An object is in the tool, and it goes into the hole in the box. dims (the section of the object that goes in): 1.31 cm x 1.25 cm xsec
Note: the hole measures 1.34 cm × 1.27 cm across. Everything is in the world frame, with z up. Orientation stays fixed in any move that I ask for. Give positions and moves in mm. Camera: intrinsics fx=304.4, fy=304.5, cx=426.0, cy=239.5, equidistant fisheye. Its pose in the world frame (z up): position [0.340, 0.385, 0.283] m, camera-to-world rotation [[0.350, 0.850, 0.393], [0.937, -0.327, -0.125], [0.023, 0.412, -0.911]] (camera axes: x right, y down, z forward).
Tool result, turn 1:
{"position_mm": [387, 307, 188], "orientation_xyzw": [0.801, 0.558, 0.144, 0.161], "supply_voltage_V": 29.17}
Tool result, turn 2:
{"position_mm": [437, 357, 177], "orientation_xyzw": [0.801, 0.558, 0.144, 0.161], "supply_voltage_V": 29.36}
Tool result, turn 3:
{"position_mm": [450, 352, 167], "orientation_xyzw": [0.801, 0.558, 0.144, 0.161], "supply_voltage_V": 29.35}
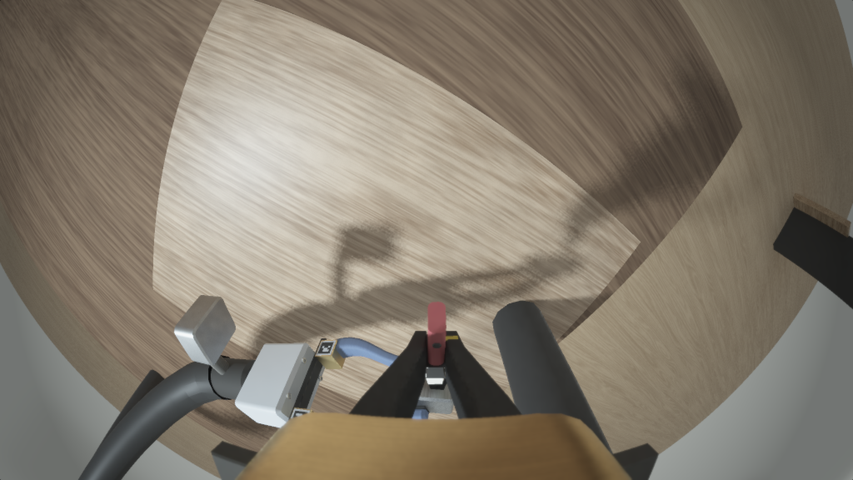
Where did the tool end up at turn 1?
[387, 307, 188]
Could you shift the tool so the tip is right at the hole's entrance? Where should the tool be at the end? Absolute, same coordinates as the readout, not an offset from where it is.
[459, 351, 164]
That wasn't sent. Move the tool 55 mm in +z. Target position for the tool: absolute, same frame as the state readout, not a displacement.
[450, 352, 222]
